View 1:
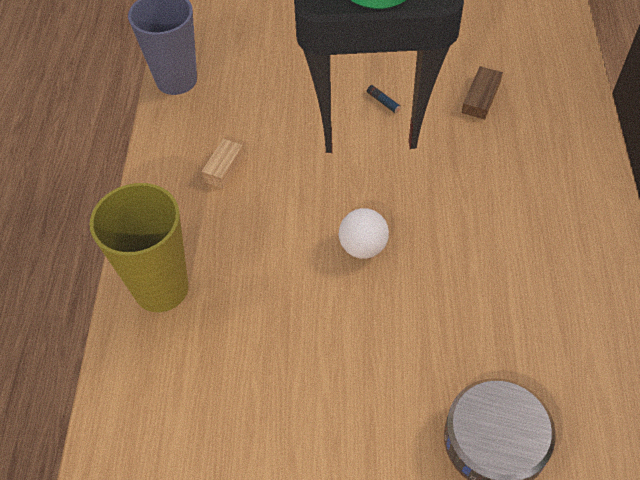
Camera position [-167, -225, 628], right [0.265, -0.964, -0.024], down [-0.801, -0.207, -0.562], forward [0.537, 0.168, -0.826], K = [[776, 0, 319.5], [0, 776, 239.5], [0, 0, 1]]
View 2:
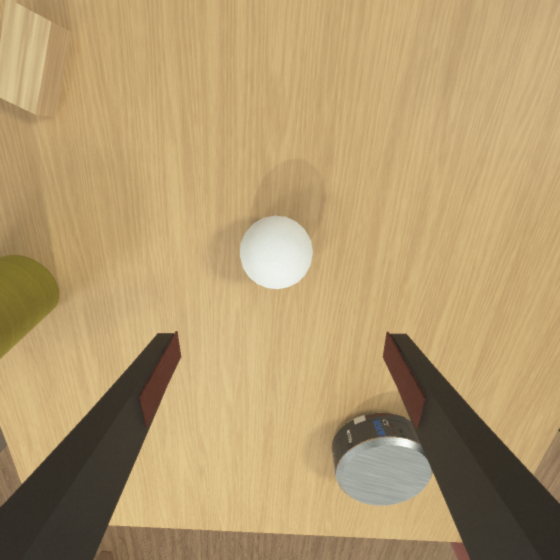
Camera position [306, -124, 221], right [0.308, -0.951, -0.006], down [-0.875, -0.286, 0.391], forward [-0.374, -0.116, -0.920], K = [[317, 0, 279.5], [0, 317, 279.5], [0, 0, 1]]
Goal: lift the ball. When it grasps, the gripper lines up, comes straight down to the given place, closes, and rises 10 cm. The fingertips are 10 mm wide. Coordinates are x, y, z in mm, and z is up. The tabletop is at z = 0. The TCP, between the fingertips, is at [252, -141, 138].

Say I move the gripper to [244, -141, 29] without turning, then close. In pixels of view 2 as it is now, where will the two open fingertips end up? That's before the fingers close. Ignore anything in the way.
[226, 255] and [327, 255]

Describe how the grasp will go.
It's held firmly, and lifts cleanly.
